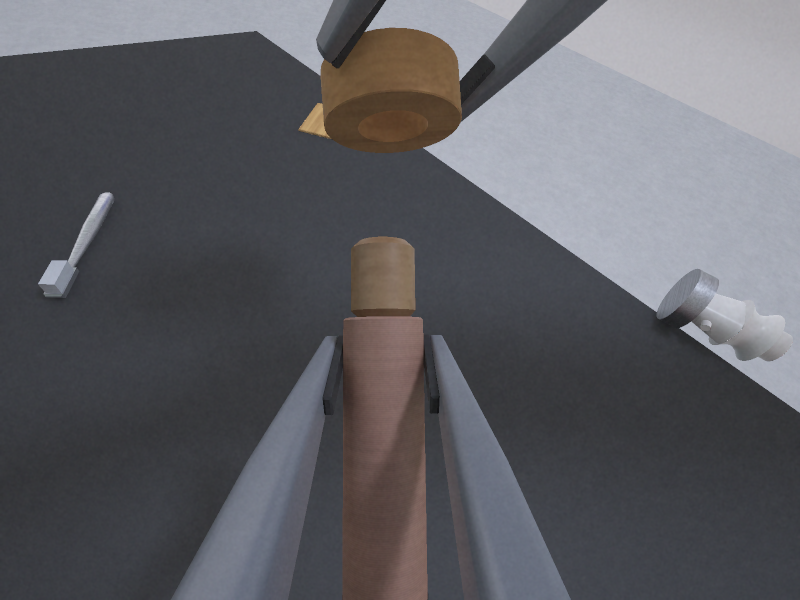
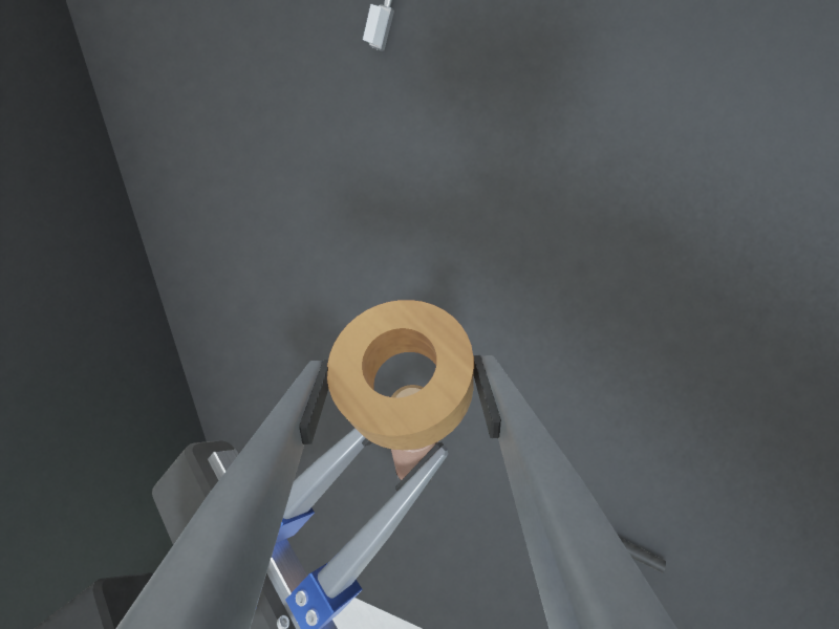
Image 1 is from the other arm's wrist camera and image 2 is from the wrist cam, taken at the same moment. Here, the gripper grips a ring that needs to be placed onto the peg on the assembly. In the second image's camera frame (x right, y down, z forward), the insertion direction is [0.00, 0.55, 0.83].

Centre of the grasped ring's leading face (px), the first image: (393, 127)
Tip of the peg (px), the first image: (382, 242)
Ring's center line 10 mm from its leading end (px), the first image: (390, 90)
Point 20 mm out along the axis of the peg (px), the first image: (382, 172)
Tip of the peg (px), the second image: (412, 405)
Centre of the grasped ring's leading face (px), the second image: (407, 382)
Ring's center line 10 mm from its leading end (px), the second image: (401, 367)
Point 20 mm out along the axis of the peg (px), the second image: (411, 382)
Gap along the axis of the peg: 31.1 mm
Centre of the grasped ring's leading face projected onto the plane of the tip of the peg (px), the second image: (409, 419)
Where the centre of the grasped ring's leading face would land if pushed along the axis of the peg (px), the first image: (394, 239)
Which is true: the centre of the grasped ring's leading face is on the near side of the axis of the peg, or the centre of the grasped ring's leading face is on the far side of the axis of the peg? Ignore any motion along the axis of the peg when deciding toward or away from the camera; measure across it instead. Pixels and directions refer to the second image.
Near side
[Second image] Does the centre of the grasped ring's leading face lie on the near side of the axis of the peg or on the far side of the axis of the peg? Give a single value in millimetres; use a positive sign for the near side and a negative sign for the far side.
4.8
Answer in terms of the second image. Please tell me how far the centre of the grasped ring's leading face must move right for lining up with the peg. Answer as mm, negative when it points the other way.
1.2
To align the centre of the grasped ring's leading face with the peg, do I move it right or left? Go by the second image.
Right
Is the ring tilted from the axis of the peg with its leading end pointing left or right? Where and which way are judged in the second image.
Right
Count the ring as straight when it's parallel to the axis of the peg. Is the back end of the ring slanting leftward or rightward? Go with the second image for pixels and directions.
It slants leftward.
